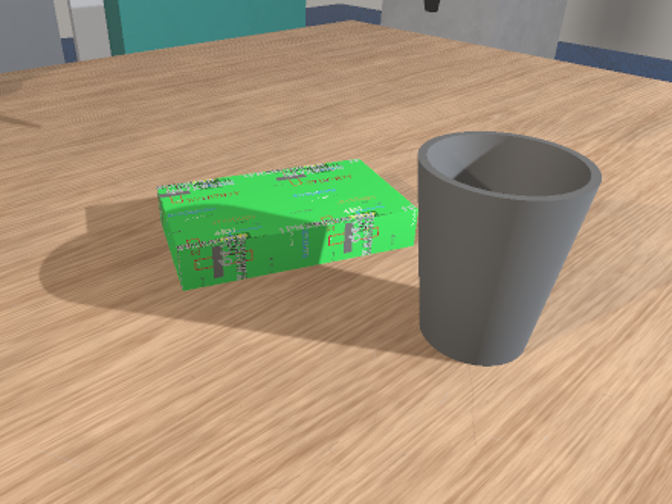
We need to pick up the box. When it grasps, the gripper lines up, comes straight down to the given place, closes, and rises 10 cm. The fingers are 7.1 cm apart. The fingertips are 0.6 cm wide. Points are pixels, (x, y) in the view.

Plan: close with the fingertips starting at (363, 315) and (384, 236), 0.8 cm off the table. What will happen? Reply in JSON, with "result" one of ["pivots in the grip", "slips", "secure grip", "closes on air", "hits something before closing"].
{"result": "hits something before closing"}
